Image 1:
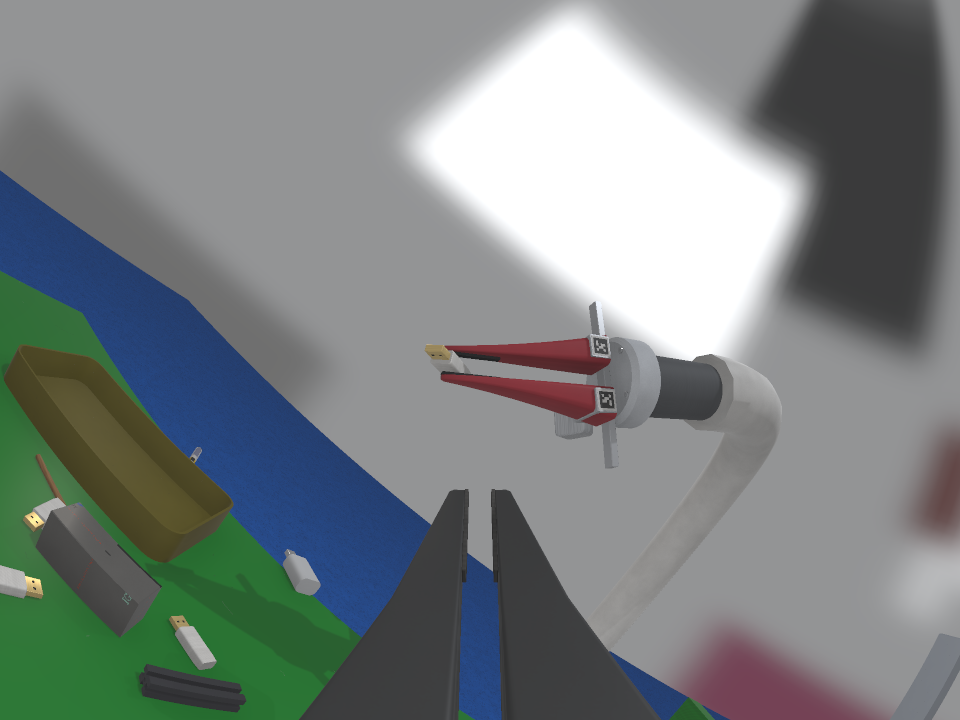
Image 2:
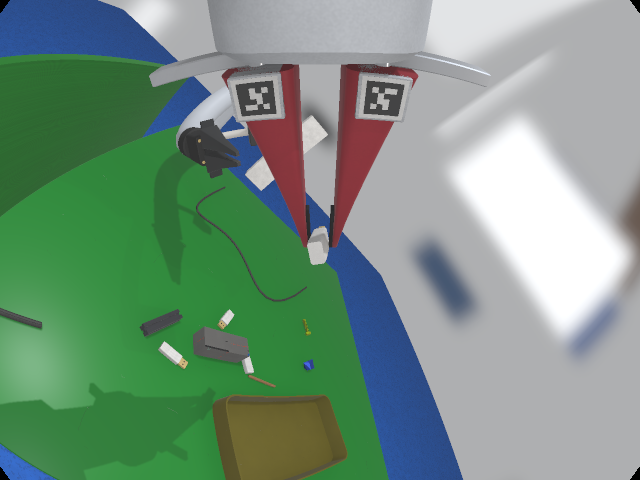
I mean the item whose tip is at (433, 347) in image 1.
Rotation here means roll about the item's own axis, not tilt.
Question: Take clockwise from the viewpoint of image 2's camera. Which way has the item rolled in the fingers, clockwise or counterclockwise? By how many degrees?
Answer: Counterclockwise, 11 deg
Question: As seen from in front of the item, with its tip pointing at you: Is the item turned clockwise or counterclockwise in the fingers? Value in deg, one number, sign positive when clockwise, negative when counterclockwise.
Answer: +11
